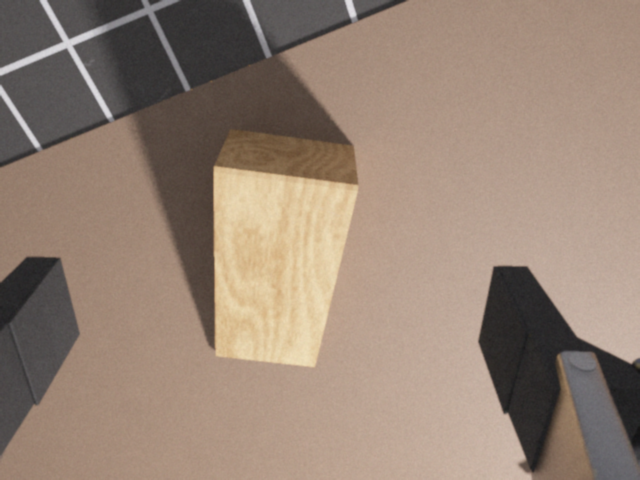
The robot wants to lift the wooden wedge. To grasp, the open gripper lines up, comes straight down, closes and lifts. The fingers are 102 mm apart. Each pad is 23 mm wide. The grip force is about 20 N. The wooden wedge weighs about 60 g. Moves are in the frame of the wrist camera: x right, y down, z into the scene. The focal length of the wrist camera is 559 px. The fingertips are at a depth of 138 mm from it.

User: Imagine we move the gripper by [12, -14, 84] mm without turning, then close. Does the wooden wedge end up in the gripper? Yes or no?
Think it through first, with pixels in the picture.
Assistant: Open fingertips: [195, 239] and [452, 243]
Their height above the table: 9 mm
Way in: clear.
The fingers overlap it by 19 mm from their tips.
Width at the pads: 46 mm
Once gripped, the pads press on it head-on.
Weight: about 60 g
Center of mass: [279, 243], 0 mm horizontally from the middle of where it's gripped
The pads can hold that.
Answer: Yes
